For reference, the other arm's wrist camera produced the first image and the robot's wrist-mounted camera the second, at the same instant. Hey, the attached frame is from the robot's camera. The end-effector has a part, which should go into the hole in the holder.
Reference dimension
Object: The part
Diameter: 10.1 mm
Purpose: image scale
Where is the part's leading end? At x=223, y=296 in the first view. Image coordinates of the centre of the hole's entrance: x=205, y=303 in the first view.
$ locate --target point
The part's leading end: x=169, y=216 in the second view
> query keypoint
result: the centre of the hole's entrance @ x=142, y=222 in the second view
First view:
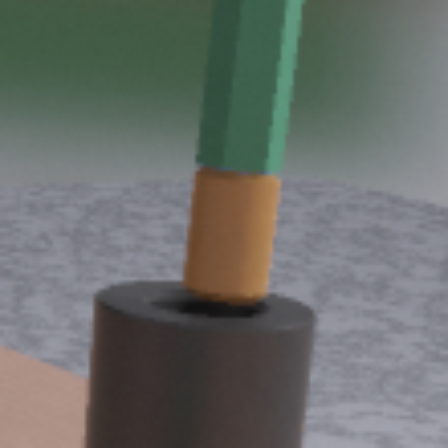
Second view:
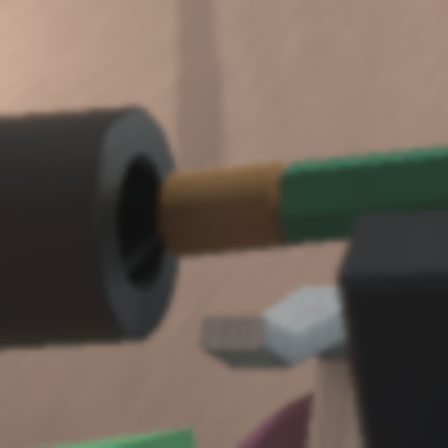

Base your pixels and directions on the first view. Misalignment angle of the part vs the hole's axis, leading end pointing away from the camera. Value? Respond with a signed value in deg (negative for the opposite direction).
-2
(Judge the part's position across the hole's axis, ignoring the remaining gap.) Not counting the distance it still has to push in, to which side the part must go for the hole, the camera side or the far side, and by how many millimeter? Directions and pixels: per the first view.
To the far side, 4 mm.
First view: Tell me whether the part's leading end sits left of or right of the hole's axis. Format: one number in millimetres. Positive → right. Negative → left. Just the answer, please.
2
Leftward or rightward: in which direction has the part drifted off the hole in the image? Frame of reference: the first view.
Rightward
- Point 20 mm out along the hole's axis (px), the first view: x=221, y=133
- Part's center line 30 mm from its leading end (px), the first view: x=254, y=33
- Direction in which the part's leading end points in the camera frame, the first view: [-0.11, 0.95, 0.30]
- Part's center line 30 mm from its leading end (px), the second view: x=418, y=190
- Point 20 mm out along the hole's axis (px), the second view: x=312, y=211
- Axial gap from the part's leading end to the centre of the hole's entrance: 2 mm
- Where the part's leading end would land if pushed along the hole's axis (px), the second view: x=155, y=217
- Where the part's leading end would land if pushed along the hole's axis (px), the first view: x=221, y=310
